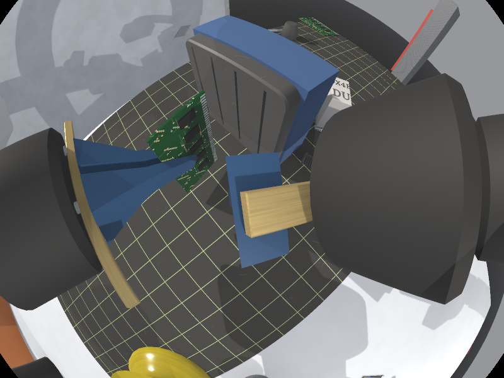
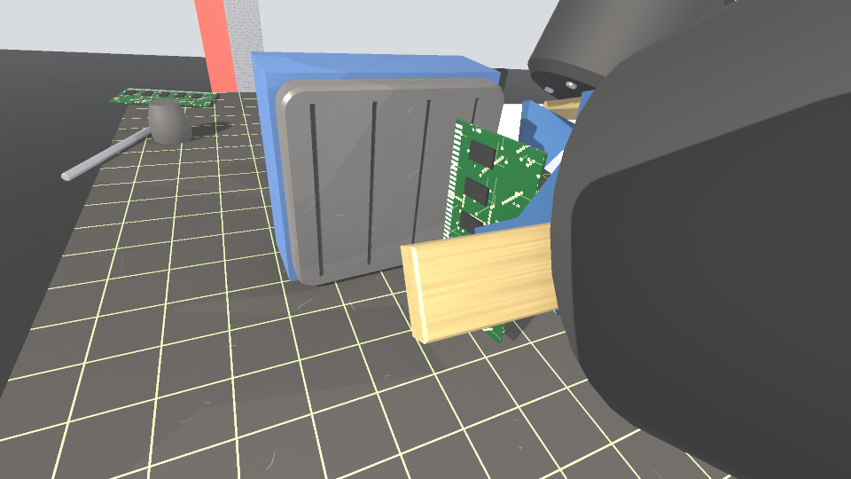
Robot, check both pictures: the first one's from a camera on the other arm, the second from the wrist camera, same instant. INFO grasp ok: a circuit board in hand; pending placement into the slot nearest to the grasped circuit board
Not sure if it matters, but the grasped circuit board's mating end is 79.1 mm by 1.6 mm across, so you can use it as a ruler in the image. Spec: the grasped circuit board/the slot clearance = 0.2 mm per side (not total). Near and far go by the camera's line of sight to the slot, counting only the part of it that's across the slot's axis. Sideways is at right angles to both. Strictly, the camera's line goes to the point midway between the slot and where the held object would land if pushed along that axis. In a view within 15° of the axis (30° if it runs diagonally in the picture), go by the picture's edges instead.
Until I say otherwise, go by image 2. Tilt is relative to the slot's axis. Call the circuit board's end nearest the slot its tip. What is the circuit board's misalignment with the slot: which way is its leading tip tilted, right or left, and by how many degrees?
Left, 10 degrees
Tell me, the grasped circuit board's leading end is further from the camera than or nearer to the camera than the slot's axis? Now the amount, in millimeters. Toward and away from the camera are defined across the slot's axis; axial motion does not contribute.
0.0 mm
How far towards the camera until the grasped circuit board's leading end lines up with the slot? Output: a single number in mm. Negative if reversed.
0.0
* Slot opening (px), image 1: [237, 112]
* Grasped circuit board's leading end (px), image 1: [211, 132]
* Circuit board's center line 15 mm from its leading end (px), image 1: [197, 146]
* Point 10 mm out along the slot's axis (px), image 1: [227, 120]
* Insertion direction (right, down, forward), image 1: [0.72, -0.67, 0.20]
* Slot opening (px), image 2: [419, 187]
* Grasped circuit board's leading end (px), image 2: [446, 215]
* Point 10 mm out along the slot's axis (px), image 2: [429, 198]
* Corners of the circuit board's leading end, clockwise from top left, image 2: [455, 123], [458, 123], [439, 285], [437, 287]
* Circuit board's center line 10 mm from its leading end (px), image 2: [462, 225]
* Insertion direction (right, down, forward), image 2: [-0.46, -0.55, 0.69]
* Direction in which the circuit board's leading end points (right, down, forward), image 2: [-0.60, -0.46, 0.65]
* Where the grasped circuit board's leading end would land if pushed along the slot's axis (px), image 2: [419, 187]
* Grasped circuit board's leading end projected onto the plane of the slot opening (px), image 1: [237, 112]
